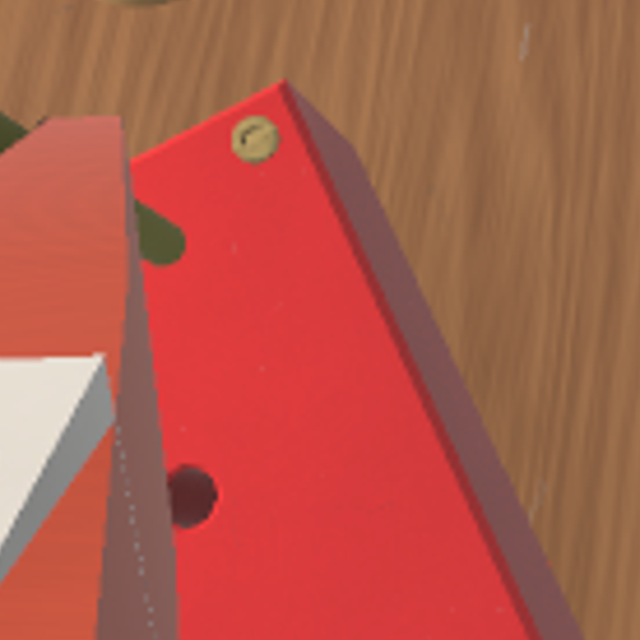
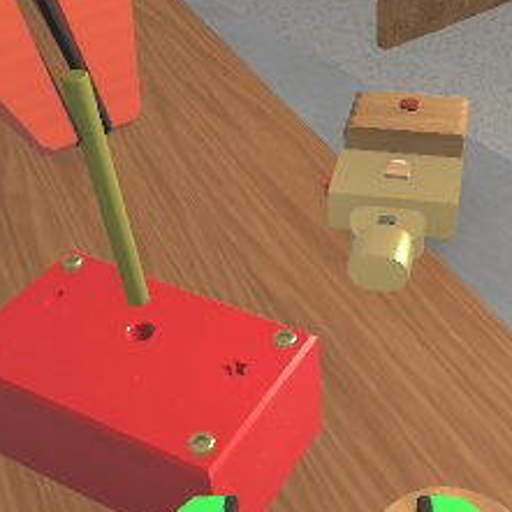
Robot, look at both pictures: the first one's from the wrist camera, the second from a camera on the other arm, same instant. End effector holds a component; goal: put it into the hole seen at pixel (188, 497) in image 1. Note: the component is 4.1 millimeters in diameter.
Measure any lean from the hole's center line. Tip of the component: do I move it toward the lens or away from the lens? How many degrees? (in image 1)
Toward the lens, 2°
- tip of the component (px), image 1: x=165, y=245
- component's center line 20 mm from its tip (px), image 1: x=91, y=201
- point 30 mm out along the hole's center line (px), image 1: x=73, y=480
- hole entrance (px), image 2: x=140, y=331
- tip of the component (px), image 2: x=138, y=300
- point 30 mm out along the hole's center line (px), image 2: x=114, y=224
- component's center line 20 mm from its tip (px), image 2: x=113, y=214
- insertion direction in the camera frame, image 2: [0.03, 0.73, 0.68]
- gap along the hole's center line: 27.0 mm
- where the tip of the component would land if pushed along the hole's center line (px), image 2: x=161, y=396
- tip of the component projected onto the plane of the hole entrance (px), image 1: x=251, y=291

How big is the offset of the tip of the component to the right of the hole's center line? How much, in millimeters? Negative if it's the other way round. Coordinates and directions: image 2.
1.2
